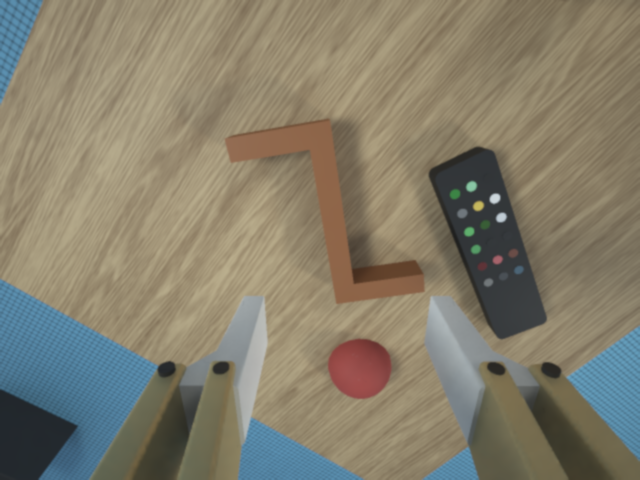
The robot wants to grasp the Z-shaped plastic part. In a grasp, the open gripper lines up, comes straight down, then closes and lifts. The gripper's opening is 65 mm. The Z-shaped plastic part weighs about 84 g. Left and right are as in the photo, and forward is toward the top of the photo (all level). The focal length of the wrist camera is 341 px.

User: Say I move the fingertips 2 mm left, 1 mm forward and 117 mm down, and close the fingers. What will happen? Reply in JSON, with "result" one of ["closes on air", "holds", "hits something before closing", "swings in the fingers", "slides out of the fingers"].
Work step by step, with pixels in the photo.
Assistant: Open fingertips: (288, 221) and (378, 221)
Their height above the table: 20 mm
Way in: clear.
The fingers overlap it by 5 mm from their tips.
Width at the pads: 19 mm
Once gripped, the pads press on it head-on.
Weight: about 84 g
Center of mass: (333, 216), 1 mm horizontally from the middle of where it's gripped
The pads can hold that.
Answer: {"result": "holds"}

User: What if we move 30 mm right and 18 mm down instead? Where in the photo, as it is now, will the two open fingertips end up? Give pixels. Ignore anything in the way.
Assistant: (338, 297) and (483, 297)

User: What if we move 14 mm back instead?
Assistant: (268, 348) and (423, 348)

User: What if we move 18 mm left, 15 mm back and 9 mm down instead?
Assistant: (231, 336) and (377, 336)

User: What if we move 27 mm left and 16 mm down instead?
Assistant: (210, 298) and (355, 299)

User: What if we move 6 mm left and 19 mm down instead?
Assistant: (260, 295) and (402, 295)

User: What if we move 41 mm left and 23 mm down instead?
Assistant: (186, 290) and (325, 290)

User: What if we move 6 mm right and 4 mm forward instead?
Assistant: (280, 311) and (444, 311)
